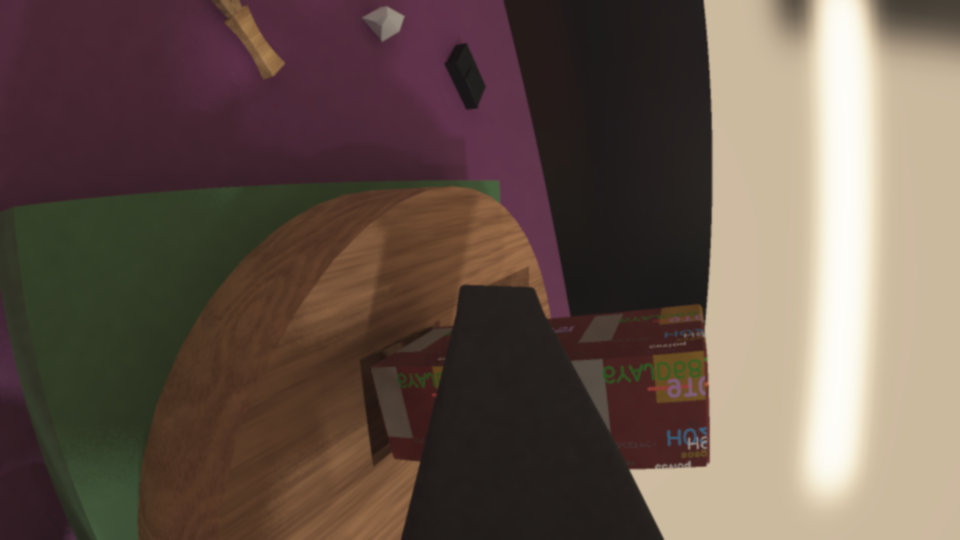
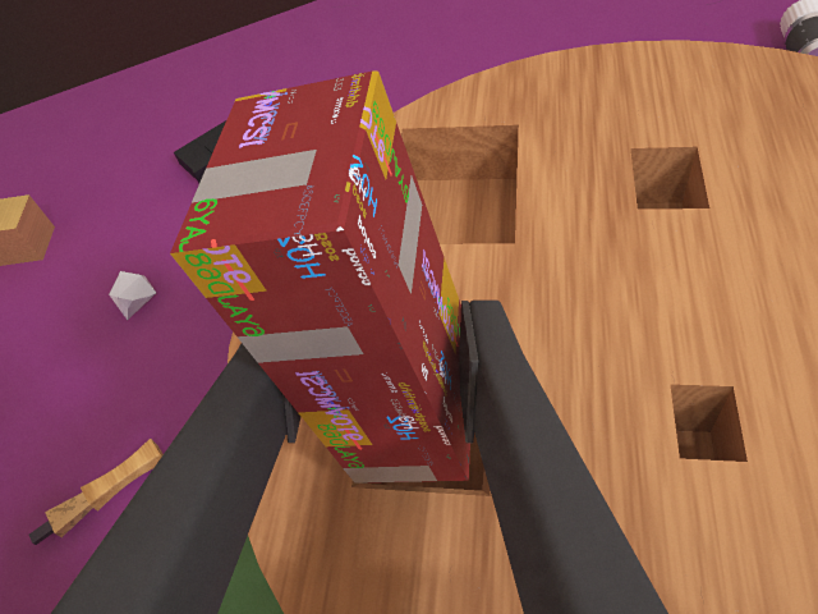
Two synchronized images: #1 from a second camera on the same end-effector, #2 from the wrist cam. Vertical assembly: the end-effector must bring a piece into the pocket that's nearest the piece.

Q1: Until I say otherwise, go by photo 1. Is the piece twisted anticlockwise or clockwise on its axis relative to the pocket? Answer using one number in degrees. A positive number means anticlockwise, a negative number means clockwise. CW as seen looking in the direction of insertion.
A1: 1
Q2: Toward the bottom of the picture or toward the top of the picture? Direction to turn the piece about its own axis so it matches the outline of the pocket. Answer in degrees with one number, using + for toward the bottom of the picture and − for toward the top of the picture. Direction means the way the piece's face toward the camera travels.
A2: -1
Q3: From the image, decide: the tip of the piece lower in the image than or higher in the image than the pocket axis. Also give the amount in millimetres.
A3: 0 mm
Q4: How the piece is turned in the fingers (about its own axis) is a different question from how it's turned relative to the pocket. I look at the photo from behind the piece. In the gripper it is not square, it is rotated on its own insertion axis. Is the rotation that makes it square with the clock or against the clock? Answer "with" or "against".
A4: against
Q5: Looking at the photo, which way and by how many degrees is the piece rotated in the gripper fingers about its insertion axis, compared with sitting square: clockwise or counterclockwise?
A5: clockwise, 6°
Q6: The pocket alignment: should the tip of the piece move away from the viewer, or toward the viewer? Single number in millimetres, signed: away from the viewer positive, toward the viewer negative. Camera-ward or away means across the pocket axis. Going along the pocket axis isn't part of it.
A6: 3
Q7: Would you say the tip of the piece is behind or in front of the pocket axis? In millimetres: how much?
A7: In front, 3 mm
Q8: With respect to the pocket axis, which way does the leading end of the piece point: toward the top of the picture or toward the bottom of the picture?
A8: Down
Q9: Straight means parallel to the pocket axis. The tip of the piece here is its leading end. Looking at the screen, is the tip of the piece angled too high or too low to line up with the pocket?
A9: Too low
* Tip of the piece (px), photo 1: [414, 388]
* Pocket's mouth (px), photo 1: [408, 388]
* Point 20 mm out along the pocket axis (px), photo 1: [465, 398]
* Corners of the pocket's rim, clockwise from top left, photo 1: [364, 363], [437, 326], [442, 406], [376, 458]
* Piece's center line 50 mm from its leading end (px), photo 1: [577, 385]
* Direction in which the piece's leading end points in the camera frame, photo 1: [-0.90, 0.11, 0.42]
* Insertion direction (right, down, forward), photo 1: [-0.91, -0.04, 0.42]
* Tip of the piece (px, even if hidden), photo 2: [418, 411]
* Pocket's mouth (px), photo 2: [428, 409]
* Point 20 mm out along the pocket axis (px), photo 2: [419, 369]
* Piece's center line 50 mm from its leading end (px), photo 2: [351, 286]
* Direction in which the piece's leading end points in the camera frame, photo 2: [0.27, 0.61, 0.74]
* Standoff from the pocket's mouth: 4 mm
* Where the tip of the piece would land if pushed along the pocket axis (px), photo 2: [420, 419]
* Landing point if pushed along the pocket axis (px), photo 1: [402, 386]
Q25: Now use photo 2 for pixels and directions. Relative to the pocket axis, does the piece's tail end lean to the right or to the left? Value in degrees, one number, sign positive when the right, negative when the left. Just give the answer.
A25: -8
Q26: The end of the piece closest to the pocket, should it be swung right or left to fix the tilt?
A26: It should be swung left.
